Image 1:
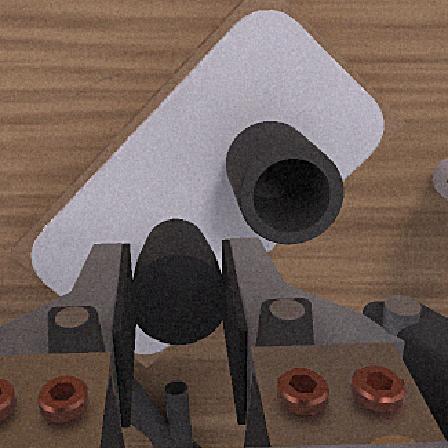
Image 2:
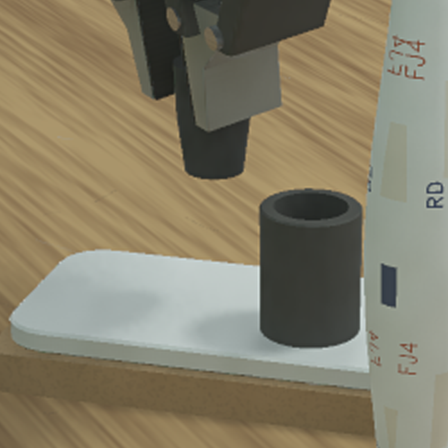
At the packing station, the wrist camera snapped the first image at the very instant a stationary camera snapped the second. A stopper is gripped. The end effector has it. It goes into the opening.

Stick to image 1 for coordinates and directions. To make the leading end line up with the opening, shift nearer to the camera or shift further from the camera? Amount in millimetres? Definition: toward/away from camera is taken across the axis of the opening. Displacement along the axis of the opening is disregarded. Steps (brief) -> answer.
Image 1: leading end at (176, 247), opening at (291, 196)
Image 2: leading end at (214, 169), opening at (311, 206)
Let g be the gap along the axis, d the offset away from image 1's camera, and s the offset to the right in image 1
s ≈ -25.4 mm
In image 1 it looks -4.2 mm out along the axis: 0.35 g + 0.89 d + 0.27 s = -4.2
In image 2 it looks 7.4 mm out along the axis: 0.93 g - 0.27 d - 0.24 s = 7.4
Solving: g = 2.0 mm, d = 2.2 mm
So: Nearer, 2.2 mm
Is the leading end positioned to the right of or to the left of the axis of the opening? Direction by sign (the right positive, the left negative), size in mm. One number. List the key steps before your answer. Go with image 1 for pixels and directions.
Leading end at (176, 247), opening at (291, 196)
Gap along the axis ≈ 2.0 mm
Pushed straight in, it lands at (175, 243)
Its miss has a component of 124.8 px to the left
Scale that way ≈ 4.92 px/mm
Offset = 124.8 / 4.92 = 25.4 mm
So: -25.4
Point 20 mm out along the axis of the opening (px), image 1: (315, 230)
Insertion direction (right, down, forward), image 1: [0.02, -0.25, 0.97]
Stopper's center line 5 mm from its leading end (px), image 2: (214, 147)
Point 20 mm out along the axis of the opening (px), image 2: (311, 113)
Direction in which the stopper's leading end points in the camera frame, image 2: [-0.04, 0.90, 0.43]
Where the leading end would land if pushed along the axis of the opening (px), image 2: (214, 178)
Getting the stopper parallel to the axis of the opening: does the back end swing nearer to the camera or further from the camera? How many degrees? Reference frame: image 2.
0°
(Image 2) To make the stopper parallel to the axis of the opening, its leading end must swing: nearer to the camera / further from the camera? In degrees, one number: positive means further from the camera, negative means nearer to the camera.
0
